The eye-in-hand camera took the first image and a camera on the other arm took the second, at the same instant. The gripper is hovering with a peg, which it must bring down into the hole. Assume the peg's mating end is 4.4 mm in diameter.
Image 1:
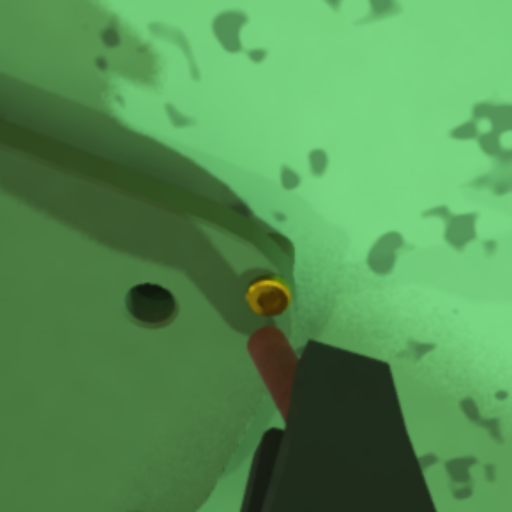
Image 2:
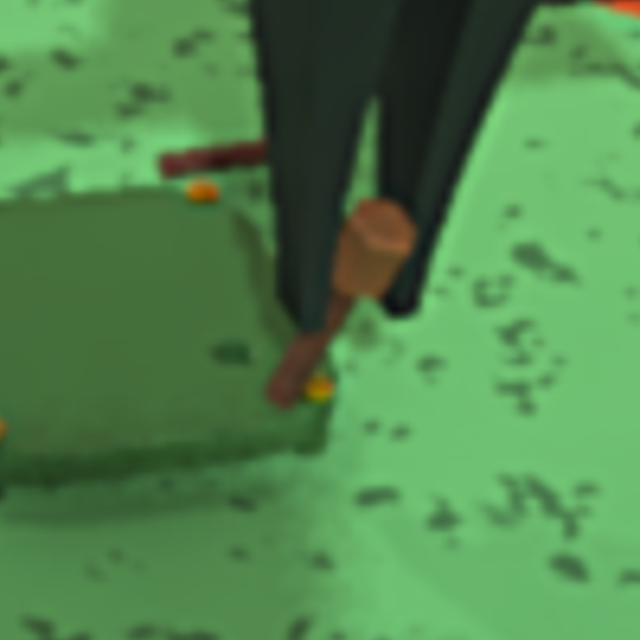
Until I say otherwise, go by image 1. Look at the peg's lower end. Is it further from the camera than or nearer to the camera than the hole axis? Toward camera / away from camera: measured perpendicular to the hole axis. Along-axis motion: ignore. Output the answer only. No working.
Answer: Further
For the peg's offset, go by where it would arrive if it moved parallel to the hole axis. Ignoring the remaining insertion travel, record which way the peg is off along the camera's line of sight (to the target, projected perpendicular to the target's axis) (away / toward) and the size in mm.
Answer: Away, 1 mm
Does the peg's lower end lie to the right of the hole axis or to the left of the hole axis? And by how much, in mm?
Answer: Right, 13 mm
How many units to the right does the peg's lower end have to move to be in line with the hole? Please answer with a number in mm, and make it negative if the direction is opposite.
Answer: -13
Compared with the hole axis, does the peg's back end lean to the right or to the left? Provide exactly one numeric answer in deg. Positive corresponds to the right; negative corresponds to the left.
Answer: 19
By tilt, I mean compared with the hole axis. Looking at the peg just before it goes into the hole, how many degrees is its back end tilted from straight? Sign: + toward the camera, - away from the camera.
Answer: +11°
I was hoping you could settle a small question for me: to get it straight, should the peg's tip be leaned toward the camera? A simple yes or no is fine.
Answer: Yes
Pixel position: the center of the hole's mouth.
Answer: (149, 305)
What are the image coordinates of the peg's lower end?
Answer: (266, 343)
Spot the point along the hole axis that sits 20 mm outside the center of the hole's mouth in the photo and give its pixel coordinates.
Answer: (112, 440)
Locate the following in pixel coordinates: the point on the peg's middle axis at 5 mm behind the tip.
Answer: (280, 368)
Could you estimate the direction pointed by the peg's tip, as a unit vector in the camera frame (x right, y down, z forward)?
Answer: [-0.35, -0.43, 0.83]
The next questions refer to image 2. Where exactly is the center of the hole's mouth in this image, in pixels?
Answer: (234, 351)
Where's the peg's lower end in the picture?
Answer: (280, 394)
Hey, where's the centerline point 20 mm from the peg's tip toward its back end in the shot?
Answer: (346, 286)
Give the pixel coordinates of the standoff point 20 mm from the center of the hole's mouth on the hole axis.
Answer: (244, 217)
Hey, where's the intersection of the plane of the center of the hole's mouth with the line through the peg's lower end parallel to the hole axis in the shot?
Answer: (279, 407)
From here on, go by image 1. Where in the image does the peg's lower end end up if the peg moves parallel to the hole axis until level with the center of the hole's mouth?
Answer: (267, 332)
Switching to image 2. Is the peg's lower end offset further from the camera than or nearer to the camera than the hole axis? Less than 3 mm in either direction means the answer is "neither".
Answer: Nearer
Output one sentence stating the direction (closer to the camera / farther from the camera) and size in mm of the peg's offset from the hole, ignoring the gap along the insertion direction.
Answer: The peg is 12 mm closer to the camera.
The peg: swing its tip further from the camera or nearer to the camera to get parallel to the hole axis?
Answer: Nearer
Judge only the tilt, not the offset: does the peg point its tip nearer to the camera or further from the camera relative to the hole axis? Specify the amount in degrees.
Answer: Further, 10 degrees
